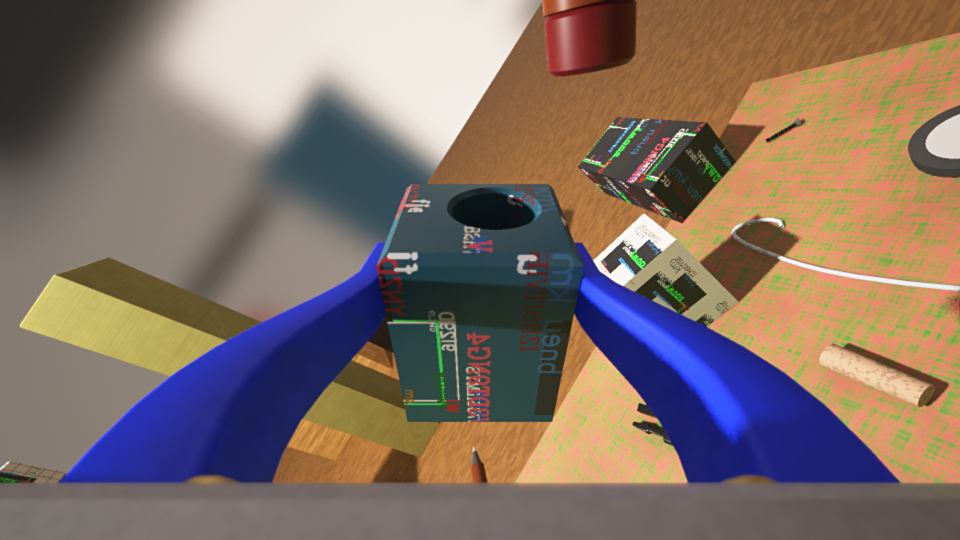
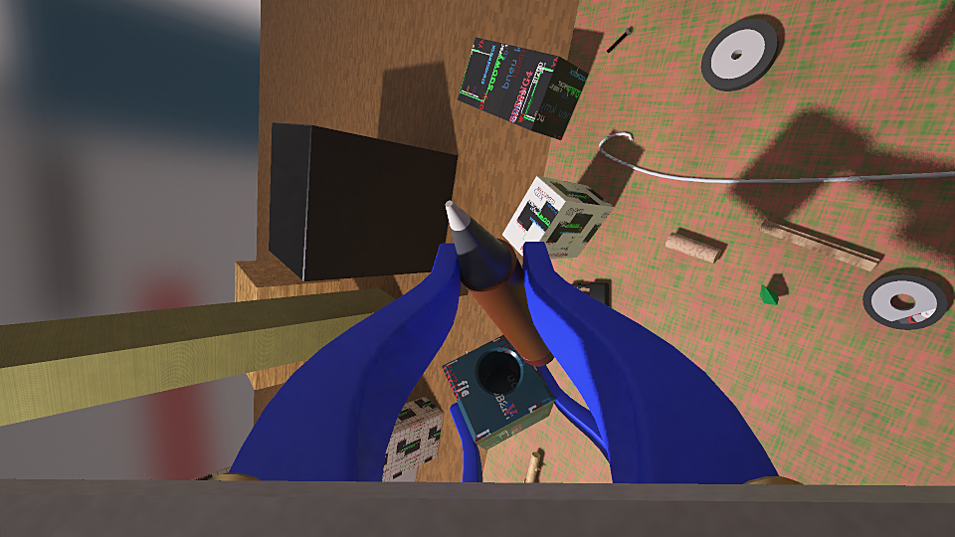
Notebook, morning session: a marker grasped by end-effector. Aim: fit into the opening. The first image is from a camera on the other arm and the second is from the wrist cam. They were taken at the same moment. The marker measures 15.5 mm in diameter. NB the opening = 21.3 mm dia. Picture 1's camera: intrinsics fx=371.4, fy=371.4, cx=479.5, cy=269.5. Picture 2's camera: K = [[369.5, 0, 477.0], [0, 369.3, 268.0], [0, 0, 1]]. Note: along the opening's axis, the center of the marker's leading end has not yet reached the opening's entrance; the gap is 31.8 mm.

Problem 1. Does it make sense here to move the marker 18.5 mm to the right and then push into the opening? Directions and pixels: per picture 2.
No. That move goes the wrong way. Swing the marker's back end 11.9° to the right, pivoting on its leading end. Shift the marker 18.5 mm to the left. Then slide it straight in.
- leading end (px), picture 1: [590, 68]
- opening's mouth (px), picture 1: [494, 206]
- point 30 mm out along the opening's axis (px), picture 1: [497, 73]
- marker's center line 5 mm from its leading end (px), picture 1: [589, 37]
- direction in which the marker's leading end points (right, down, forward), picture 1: [0.18, 0.85, 0.50]
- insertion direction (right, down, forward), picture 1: [0.00, 0.81, 0.59]
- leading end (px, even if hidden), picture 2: [538, 348]
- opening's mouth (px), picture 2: [499, 370]
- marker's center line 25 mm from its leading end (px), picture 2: [526, 327]
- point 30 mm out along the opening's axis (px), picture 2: [494, 353]
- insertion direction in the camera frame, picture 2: [0.12, 0.49, 0.86]
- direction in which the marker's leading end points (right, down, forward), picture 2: [0.32, 0.47, 0.82]
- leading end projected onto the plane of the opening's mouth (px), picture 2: [537, 368]
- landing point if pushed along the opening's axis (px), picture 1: [567, 220]
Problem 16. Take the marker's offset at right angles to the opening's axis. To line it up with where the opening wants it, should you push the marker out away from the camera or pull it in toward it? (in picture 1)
Push out
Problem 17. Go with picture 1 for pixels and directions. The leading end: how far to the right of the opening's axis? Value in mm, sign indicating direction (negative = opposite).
18.0
